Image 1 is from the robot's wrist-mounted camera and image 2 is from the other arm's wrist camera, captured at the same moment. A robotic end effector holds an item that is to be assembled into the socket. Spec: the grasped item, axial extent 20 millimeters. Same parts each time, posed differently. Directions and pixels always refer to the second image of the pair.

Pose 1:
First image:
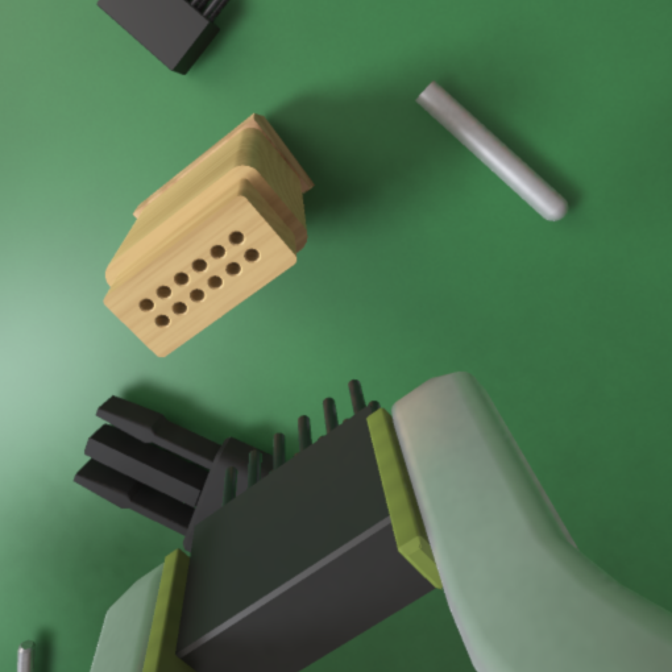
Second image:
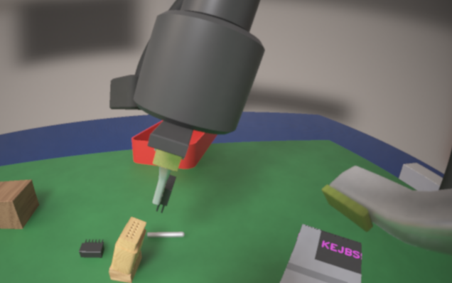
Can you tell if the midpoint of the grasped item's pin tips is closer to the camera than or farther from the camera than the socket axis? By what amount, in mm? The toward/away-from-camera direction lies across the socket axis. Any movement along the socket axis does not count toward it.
5.8 mm farther

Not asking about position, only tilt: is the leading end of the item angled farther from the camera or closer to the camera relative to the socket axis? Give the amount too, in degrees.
2 deg closer

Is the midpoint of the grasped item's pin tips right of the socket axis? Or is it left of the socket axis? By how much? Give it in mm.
14.5 mm right

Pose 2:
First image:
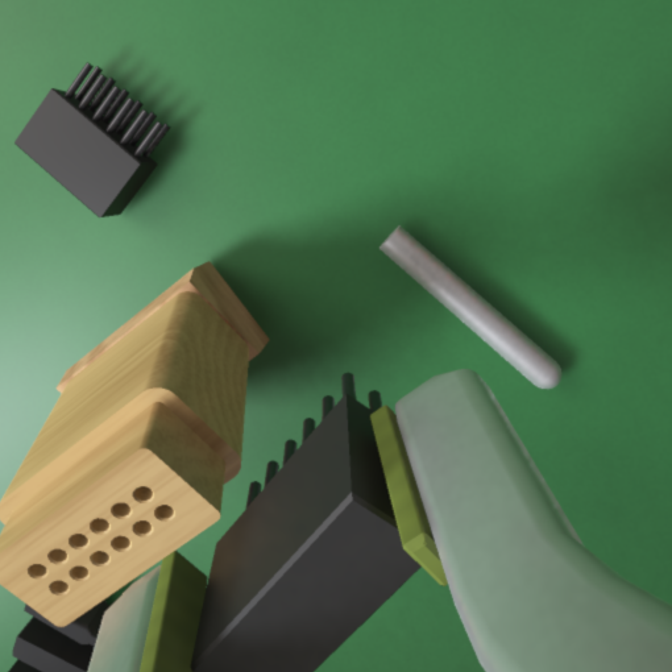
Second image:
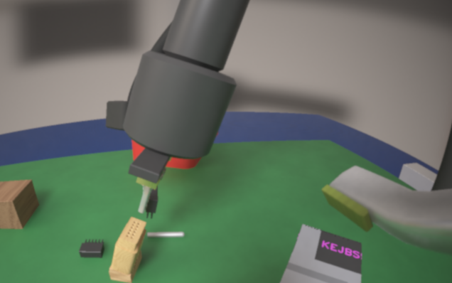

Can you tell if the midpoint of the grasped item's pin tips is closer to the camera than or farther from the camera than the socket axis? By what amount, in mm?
27.6 mm farther

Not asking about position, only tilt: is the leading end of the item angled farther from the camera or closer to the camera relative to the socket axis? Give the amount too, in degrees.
2 deg farther

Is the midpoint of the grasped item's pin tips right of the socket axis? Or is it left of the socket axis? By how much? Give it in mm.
8.0 mm right

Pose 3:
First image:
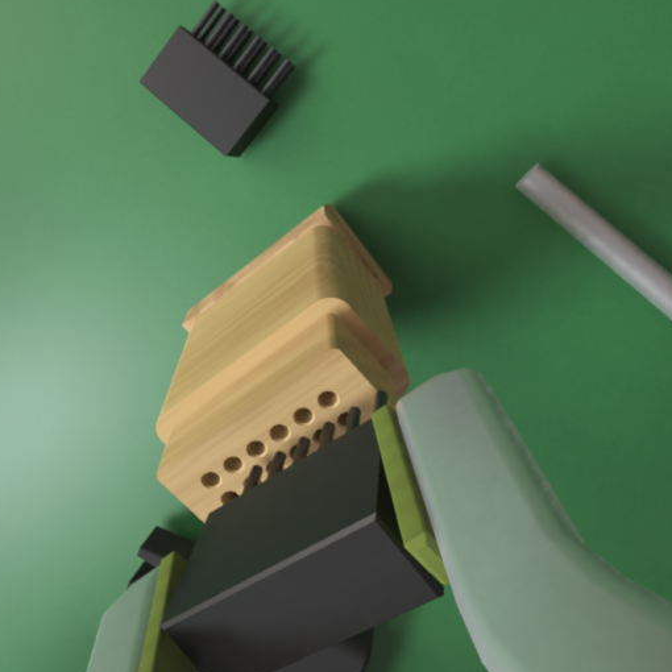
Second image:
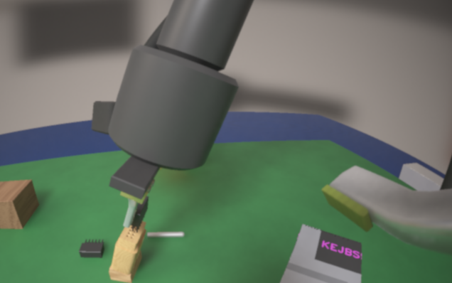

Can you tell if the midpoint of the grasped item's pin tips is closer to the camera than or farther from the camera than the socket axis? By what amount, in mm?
5.5 mm farther

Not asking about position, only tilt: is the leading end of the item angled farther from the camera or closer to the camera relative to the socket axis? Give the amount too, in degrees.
5 deg farther

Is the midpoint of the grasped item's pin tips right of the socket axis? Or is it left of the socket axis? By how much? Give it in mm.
2.2 mm right
